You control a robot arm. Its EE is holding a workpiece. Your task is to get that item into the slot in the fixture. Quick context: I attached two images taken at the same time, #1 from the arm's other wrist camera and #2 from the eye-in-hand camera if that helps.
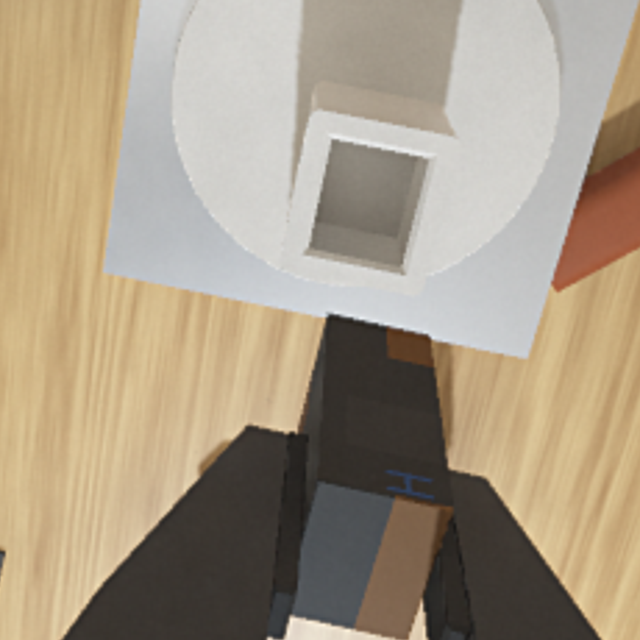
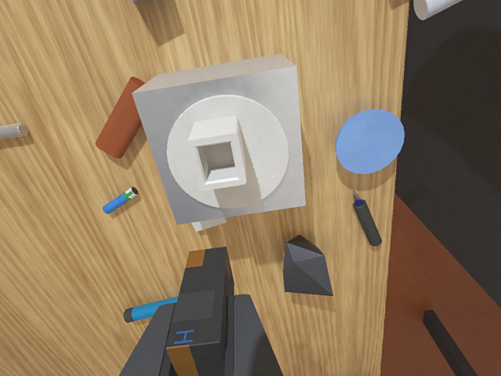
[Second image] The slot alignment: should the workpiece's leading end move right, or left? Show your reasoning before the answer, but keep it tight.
Tip at [212, 267], slot at [217, 163]
Gap along the axis ≈ 88.6 mm
Pushed straight in, it lands at [221, 163]
Its miss has a component of 4.2 px right
Scale that way ≈ 1.61 px/mm
Offset = 4.2 / 1.61 = 2.6 mm
Final answer: left
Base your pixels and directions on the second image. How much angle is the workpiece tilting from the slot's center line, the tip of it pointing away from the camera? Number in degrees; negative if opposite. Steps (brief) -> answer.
If it were straight, the workpiece would be seen about 45° from end-on
It's seen about 41° from end-on
Its rear end leans 45 - 41 = 4° towards the camera, so its tip points away from the camera
Final answer: +4
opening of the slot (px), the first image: [367, 205]
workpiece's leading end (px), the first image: [362, 380]
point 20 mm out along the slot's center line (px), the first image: [369, 234]
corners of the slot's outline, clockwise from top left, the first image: [331, 139], [430, 159], [402, 269], [307, 250]
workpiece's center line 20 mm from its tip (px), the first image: [363, 466]
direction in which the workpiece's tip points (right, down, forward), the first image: [0.09, -0.42, 0.90]
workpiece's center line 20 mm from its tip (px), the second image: [207, 311]
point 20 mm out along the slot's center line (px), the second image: [215, 178]
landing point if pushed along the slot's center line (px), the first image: [356, 200]
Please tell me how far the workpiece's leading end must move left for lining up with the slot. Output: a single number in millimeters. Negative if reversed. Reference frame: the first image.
-2.2
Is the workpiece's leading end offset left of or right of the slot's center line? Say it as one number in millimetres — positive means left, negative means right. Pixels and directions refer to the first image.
+2.2
